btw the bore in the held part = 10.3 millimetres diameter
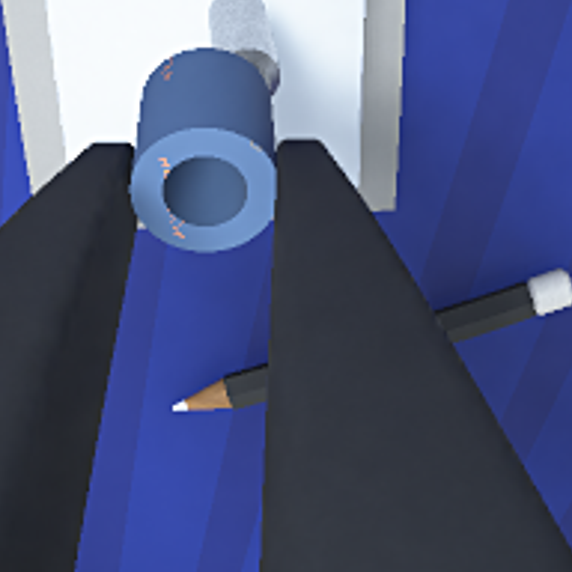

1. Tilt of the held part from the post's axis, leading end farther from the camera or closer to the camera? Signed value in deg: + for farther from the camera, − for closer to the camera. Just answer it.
0
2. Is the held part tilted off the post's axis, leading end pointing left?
No
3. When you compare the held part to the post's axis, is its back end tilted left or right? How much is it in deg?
Left, 3°
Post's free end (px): [248, 83]
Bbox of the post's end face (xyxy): [226, 64, 270, 102]
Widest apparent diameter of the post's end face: 44 px
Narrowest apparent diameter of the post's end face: 38 px
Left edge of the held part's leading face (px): [141, 111]
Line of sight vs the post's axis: 29°
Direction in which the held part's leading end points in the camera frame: [-0.06, -0.49, 0.87]
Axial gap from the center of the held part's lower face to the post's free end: 6.0 mm
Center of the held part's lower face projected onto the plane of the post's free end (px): [204, 84]
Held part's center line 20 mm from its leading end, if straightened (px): [212, 187]
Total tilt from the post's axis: 3°
